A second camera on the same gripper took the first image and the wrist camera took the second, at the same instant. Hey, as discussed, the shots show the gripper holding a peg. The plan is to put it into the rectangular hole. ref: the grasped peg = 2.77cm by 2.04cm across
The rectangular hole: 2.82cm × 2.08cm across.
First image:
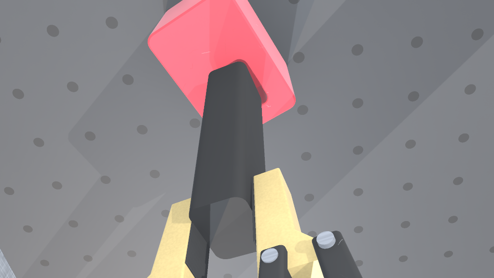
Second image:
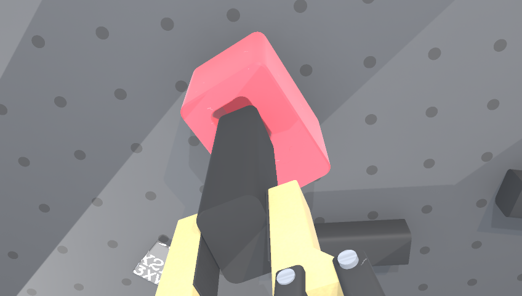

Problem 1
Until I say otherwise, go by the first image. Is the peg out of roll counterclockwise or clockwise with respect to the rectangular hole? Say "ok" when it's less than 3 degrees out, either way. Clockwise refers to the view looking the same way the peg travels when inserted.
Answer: clockwise
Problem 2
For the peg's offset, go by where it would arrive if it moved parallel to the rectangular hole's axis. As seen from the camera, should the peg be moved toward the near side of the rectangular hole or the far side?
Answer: far
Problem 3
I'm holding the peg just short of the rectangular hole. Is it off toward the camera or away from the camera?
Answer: It's off toward the camera.
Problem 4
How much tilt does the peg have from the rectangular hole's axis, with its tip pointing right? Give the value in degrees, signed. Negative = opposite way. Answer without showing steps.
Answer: 0
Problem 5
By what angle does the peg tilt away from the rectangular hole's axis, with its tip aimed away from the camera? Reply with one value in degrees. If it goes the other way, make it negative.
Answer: -8
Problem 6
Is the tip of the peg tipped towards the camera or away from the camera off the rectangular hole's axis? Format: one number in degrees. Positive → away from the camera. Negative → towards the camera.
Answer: -8
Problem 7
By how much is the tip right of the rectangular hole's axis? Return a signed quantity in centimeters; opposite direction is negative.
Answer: -0.23
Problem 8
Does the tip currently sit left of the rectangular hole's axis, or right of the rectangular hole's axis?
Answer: left
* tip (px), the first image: (235, 88)
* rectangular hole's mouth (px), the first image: (239, 89)
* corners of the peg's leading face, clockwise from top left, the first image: (205, 73), (243, 59), (263, 103), (228, 116)
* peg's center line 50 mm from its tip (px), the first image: (233, 149)
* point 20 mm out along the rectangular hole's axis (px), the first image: (239, 104)
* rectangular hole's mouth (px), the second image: (242, 126)
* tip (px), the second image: (246, 135)
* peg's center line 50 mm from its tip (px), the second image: (244, 179)
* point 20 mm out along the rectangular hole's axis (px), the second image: (240, 146)
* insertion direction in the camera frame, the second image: [-0.01, -0.49, 0.87]
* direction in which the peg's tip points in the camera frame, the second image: [-0.01, -0.36, 0.93]
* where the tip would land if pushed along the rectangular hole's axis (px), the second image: (246, 130)
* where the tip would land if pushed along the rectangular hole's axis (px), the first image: (235, 85)
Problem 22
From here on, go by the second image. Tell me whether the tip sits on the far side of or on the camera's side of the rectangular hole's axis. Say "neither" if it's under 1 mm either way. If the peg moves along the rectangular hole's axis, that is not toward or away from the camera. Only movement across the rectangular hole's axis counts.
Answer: far side
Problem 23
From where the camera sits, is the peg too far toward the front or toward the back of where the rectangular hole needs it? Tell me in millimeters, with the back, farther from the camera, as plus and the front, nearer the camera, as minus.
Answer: +2.2 mm
